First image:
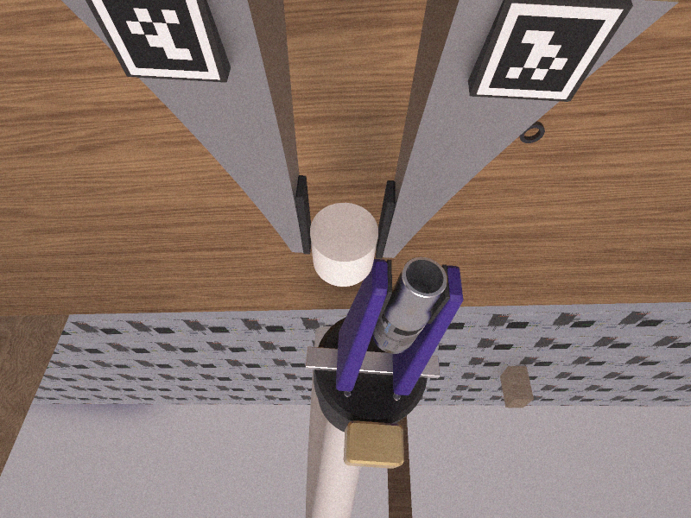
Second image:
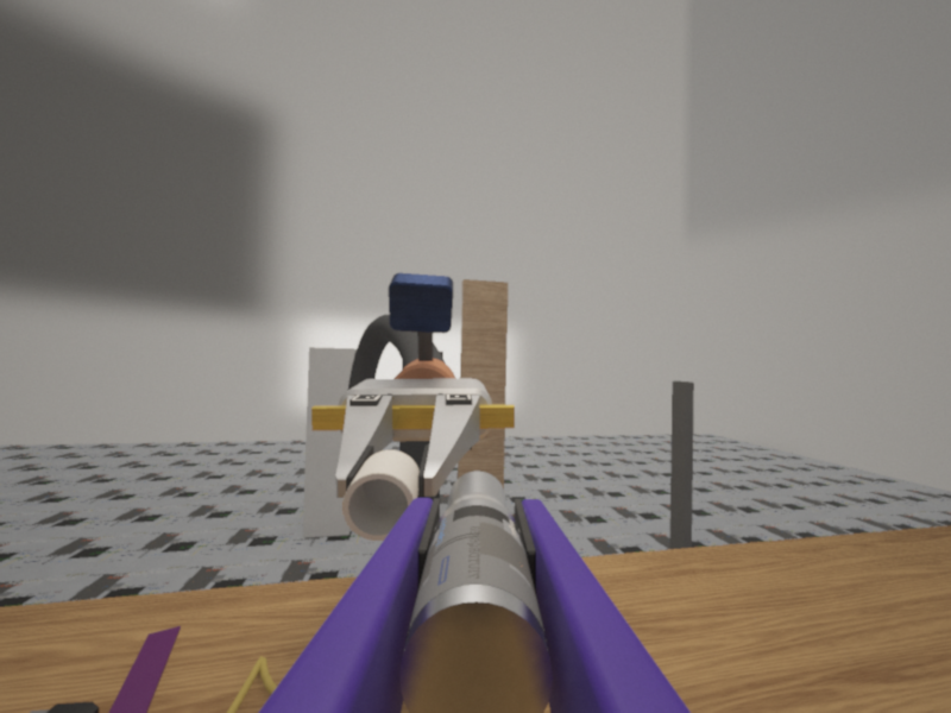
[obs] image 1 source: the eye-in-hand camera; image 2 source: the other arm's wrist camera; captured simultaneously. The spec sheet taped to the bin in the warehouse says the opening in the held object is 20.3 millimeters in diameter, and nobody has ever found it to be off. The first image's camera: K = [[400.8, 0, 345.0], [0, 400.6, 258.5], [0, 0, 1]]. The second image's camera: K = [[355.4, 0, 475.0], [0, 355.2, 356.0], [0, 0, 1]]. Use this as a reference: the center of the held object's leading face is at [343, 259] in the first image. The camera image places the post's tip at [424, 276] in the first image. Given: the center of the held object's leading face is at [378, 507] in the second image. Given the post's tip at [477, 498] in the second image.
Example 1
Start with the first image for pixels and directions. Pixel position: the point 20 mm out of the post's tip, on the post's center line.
[439, 250]

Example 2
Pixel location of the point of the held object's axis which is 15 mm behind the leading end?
[343, 241]

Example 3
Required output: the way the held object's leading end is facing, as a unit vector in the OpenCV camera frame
[-0.02, 0.45, 0.89]

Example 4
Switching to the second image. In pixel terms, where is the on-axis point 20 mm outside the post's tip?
[477, 478]

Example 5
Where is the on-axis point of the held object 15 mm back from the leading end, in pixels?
[386, 487]

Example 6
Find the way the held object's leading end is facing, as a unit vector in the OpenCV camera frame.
[0.06, 0.08, -0.99]

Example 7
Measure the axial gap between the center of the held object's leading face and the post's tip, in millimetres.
1.4 mm

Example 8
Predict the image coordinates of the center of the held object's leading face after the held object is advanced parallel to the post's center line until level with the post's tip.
[377, 509]

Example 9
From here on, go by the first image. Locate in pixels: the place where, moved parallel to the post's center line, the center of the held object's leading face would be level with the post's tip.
[342, 260]

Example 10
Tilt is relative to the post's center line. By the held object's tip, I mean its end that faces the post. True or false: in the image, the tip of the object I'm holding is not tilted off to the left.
True

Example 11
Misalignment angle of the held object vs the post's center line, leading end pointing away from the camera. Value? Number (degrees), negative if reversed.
5

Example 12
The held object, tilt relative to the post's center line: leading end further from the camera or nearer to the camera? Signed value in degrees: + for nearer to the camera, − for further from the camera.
-5

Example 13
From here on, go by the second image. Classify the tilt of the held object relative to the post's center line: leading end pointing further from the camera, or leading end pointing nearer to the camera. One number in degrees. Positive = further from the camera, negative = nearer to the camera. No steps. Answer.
3

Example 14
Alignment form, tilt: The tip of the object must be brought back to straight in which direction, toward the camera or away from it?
The tip must be brought back 3° toward the camera.
